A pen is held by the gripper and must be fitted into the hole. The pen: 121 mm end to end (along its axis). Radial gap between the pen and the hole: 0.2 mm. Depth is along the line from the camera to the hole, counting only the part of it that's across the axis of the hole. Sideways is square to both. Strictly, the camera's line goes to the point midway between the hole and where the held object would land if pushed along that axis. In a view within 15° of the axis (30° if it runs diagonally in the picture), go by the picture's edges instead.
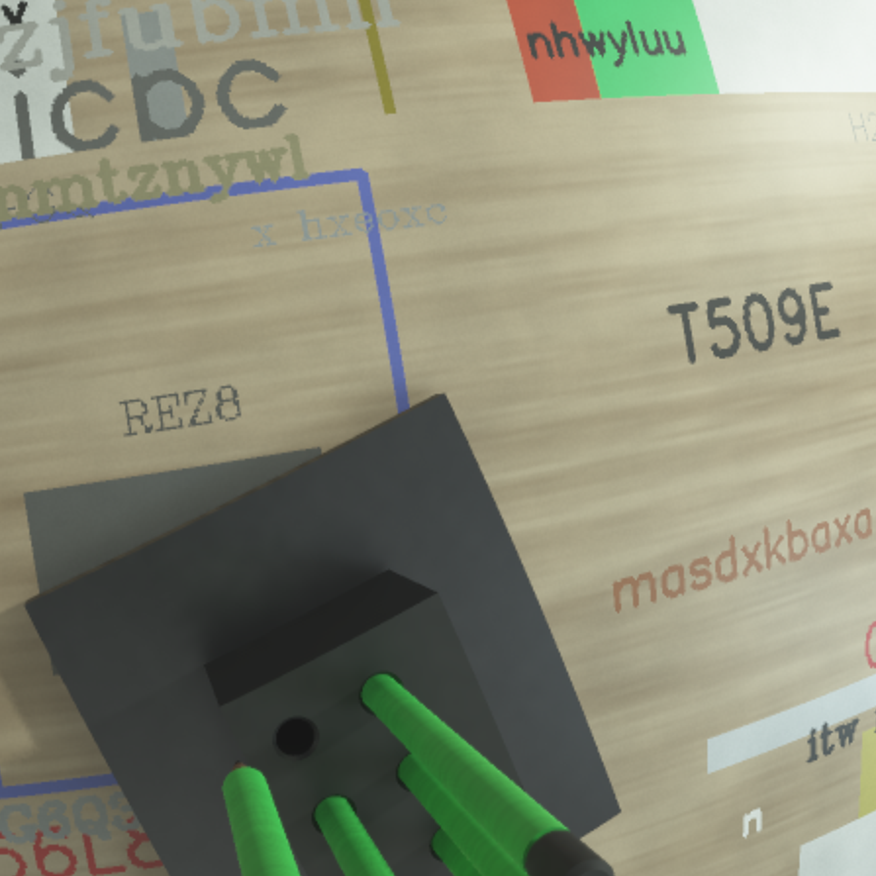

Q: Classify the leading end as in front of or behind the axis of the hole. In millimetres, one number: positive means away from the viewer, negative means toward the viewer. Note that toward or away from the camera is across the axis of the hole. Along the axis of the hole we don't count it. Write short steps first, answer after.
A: Leading end at (237, 762), hole at (296, 738)
Gap along the axis ≈ 15.8 mm
Pushed straight in, it lands at (228, 738)
Its miss has a component of 28.4 px toward the viewer
Scale that way ≈ 4.34 px/mm
Offset = 28.4 / 4.34 = 6.5 mm
Answer: -6.5
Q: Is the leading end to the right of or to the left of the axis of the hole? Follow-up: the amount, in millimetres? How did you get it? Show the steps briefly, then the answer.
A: Leading end at (237, 762), hole at (296, 738)
Gap along the axis ≈ 15.8 mm
Pushed straight in, it lands at (228, 738)
Its miss has a component of 60.7 px to the left
Scale that way ≈ 4.72 px/mm
Offset = 60.7 / 4.72 = 12.9 mm
Answer: 12.9 mm left
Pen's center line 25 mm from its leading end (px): (251, 809)
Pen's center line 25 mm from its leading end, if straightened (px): (254, 809)
